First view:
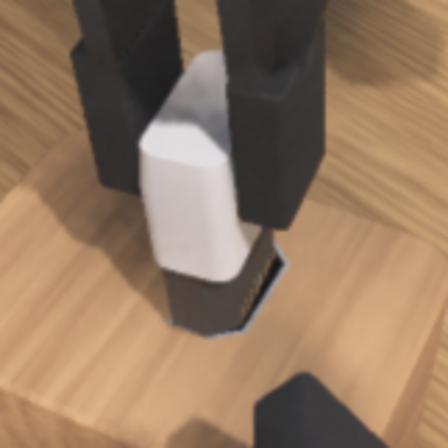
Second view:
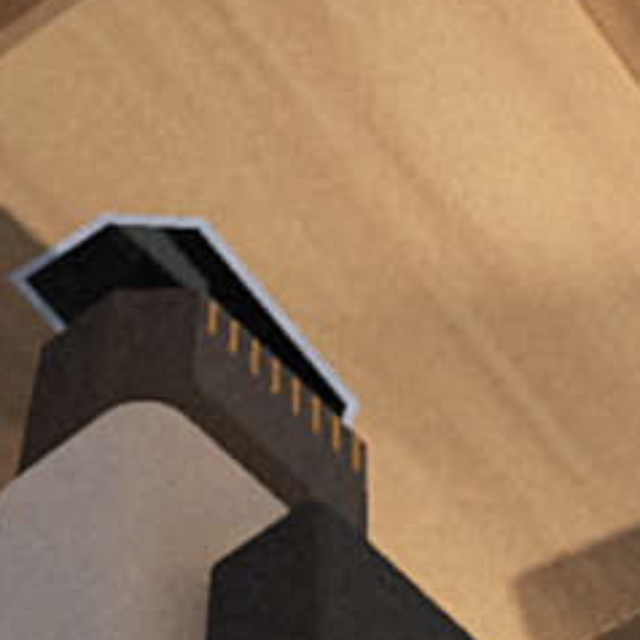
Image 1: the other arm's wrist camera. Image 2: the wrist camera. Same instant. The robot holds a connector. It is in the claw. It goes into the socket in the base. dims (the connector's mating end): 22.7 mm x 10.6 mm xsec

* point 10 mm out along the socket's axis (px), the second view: [197, 447]

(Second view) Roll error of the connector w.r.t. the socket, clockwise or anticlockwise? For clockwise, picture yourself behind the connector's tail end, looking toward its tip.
anticlockwise

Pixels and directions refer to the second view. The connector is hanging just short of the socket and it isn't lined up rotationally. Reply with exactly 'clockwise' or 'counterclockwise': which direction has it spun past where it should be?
counterclockwise
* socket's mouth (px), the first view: [235, 284]
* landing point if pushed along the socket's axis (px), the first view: [229, 293]
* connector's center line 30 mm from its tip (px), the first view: [214, 152]
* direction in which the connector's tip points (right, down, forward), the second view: [0.00, -0.50, 0.86]

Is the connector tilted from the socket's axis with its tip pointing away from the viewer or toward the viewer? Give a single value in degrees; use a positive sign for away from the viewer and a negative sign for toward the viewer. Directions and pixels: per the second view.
-4

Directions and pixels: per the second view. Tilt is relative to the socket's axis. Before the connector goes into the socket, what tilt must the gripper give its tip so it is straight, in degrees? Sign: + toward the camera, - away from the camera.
-4°

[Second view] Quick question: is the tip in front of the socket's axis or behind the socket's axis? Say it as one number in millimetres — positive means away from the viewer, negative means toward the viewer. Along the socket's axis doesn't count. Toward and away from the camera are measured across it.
1.7

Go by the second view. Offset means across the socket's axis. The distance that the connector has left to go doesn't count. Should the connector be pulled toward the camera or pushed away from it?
pulled
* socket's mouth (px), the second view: [204, 361]
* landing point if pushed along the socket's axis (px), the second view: [225, 384]
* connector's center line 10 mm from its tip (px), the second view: [217, 508]
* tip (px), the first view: [229, 282]
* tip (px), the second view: [224, 409]
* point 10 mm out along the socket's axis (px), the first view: [234, 245]
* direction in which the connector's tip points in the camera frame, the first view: [0.04, 0.66, 0.75]

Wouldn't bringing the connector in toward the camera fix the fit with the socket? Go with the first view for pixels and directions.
No

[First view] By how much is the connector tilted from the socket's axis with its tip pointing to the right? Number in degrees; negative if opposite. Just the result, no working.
3
